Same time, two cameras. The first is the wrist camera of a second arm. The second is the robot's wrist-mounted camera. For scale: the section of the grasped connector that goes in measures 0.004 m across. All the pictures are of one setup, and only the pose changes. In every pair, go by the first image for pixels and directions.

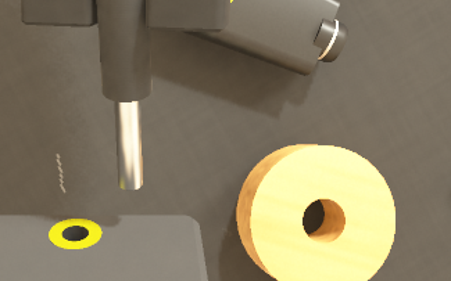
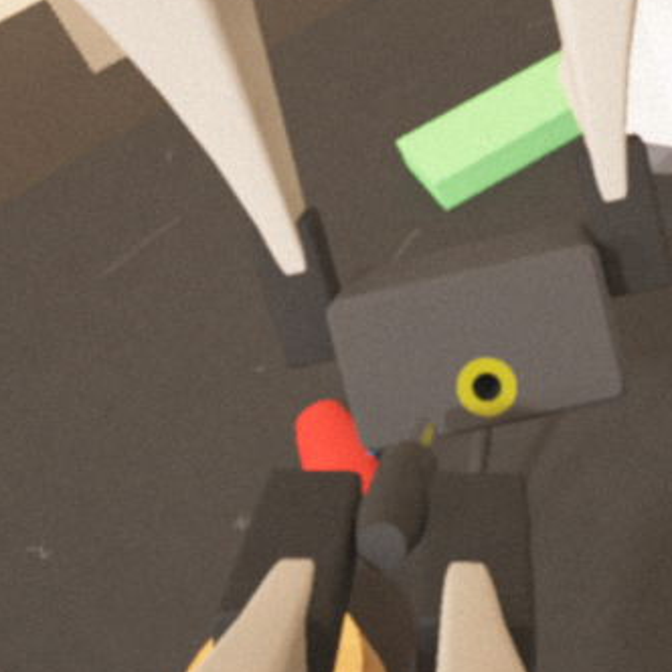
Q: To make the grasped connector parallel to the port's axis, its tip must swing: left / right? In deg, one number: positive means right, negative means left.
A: -2

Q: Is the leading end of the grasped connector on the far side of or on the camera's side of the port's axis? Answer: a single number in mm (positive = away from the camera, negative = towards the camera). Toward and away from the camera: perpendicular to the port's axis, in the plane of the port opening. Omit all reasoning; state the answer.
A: +0.9

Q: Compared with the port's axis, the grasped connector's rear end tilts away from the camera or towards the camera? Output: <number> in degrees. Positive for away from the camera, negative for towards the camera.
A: -5

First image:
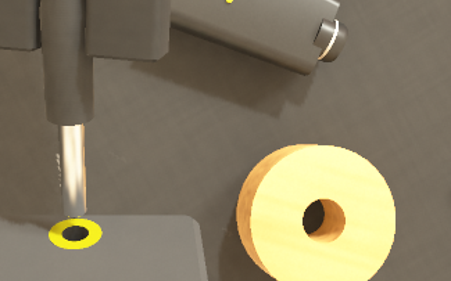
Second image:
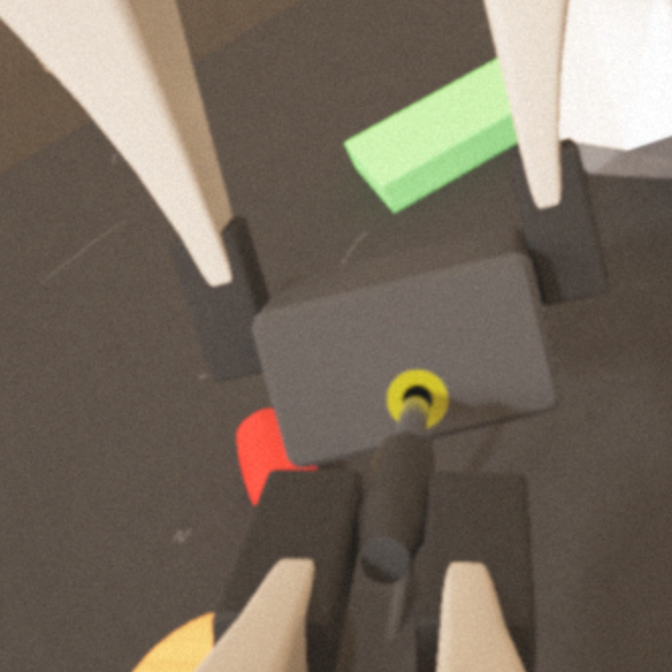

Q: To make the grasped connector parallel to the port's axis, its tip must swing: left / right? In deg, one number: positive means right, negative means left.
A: 0

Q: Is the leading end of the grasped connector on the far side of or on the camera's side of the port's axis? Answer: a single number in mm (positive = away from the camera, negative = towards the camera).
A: 0.0

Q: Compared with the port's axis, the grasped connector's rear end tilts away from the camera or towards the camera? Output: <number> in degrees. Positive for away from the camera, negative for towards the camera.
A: 0

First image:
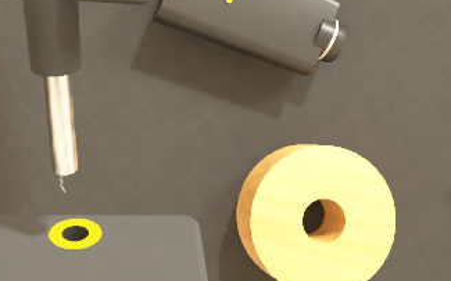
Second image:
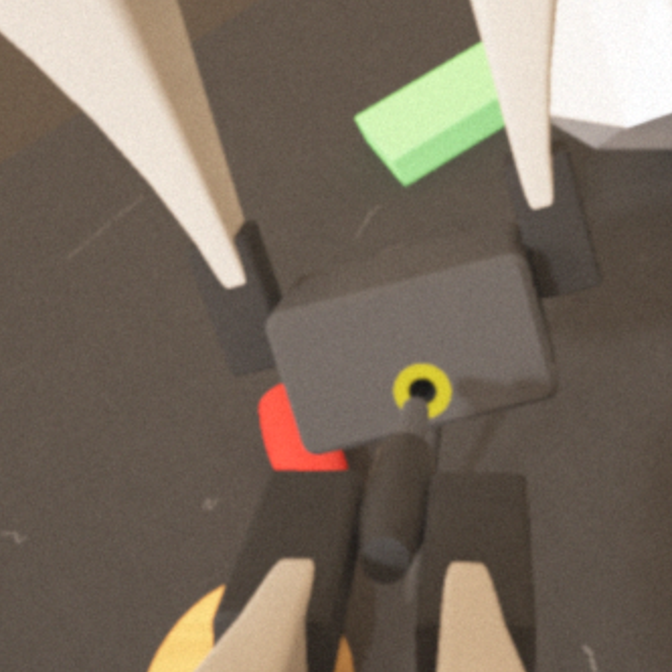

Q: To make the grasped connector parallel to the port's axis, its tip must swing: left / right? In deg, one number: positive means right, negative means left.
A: -2

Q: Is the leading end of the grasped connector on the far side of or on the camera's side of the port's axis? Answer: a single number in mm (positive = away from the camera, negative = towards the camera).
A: -2.7

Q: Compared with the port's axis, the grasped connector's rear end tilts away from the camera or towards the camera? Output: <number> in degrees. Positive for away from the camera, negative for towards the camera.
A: -3

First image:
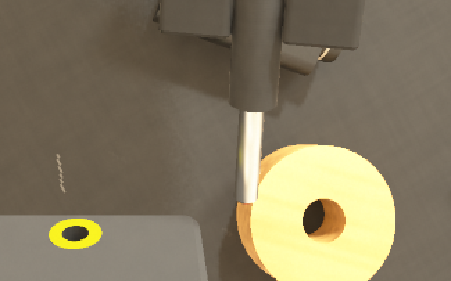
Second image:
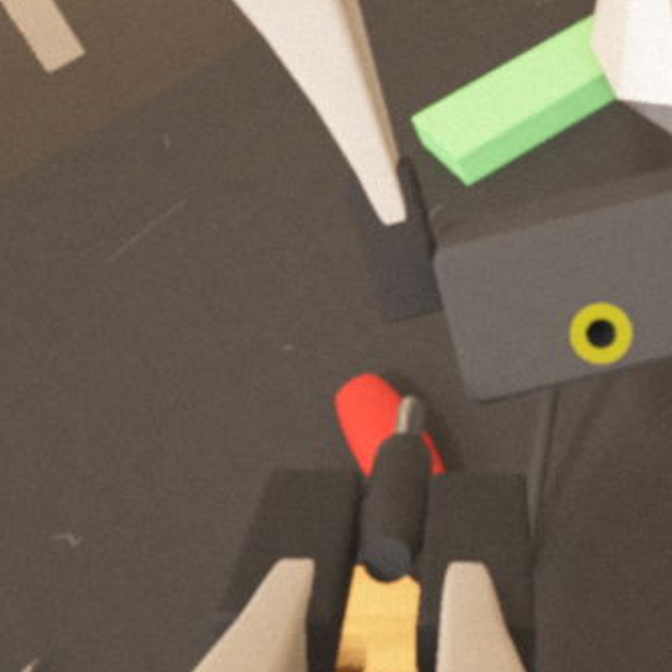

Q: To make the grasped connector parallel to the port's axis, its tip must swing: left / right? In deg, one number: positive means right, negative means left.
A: 0

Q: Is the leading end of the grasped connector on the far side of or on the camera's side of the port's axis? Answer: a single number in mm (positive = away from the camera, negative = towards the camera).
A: +4.0

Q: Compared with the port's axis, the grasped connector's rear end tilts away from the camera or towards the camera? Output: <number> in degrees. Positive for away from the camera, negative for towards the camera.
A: 0

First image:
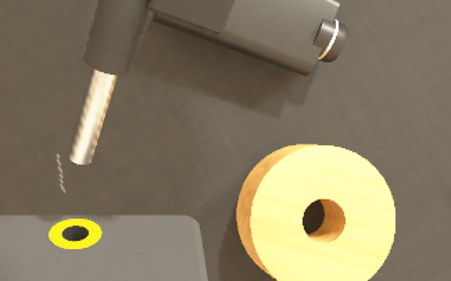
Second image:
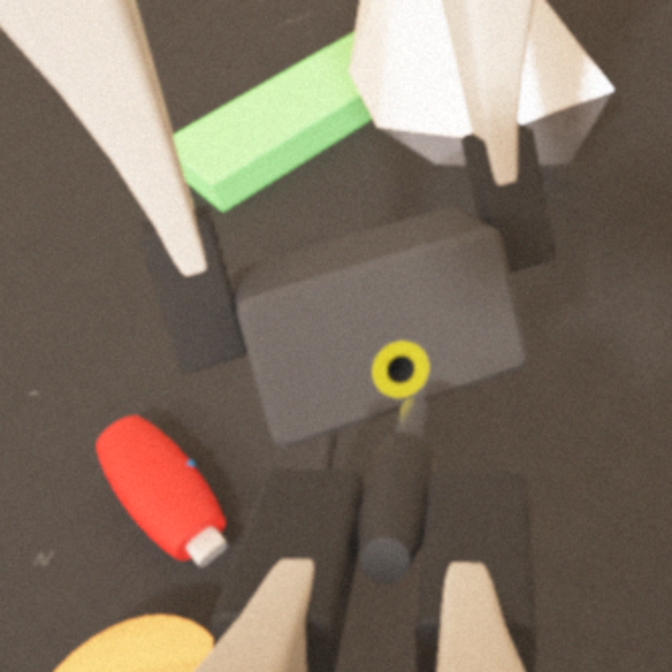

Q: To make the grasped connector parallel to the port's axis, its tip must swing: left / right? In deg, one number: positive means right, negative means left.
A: +15

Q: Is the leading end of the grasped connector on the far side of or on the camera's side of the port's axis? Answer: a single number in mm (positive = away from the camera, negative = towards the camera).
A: +1.3

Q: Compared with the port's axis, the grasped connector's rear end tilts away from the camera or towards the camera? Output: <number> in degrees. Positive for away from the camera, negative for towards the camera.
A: -5

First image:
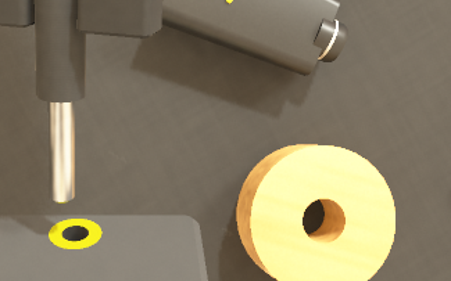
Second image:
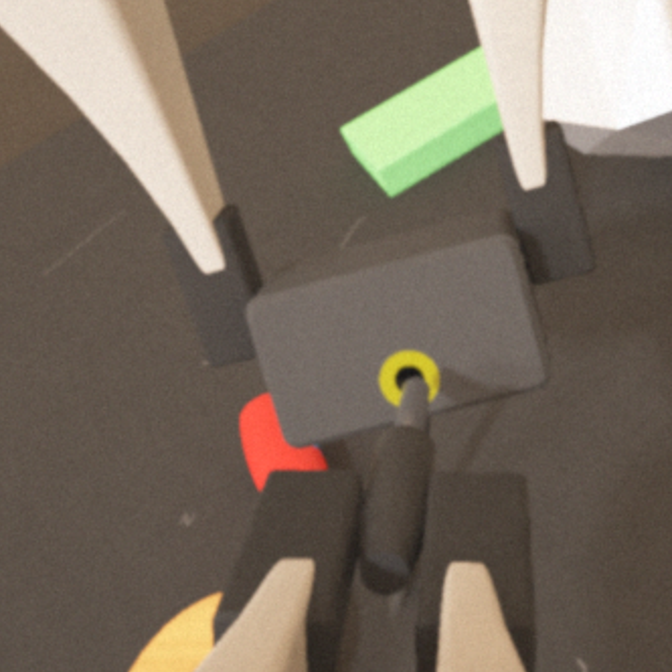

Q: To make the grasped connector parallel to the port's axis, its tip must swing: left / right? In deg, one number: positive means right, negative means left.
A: +2

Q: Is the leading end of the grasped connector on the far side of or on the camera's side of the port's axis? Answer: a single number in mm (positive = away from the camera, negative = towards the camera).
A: -0.6

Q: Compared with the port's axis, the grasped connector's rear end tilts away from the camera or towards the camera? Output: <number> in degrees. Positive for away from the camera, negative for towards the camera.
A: +5
